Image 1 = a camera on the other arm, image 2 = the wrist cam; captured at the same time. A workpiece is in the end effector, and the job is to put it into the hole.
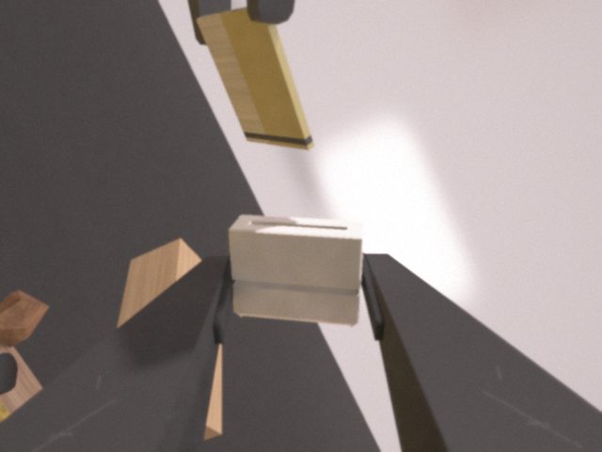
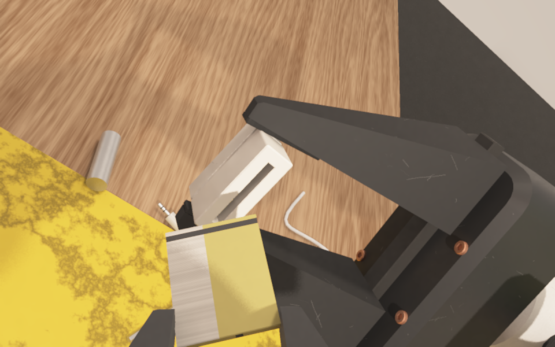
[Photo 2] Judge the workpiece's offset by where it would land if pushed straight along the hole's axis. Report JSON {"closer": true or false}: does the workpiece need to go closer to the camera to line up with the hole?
{"closer": false}
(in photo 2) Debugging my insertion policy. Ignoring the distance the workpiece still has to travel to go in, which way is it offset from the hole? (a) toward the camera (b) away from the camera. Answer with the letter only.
a
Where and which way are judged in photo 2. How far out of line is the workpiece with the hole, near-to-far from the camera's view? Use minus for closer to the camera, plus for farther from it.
-4 mm
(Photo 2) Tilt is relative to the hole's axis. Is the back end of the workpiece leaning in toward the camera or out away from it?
away
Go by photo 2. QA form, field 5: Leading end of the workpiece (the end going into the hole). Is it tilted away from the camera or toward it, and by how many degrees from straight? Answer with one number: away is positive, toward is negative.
-22°
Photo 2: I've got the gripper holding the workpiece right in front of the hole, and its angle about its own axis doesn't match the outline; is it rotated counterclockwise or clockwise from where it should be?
It's rotated 37° clockwise from where it should be.
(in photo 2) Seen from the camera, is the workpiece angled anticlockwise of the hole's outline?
No
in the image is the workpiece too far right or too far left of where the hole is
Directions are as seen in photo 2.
too far left
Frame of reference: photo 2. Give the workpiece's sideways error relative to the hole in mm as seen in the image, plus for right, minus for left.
-11 mm
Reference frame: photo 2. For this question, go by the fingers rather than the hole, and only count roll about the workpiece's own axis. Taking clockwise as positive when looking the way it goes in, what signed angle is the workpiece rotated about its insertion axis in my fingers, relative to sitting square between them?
-8°
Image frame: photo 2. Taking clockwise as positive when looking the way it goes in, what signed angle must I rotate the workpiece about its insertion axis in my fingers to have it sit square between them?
8°
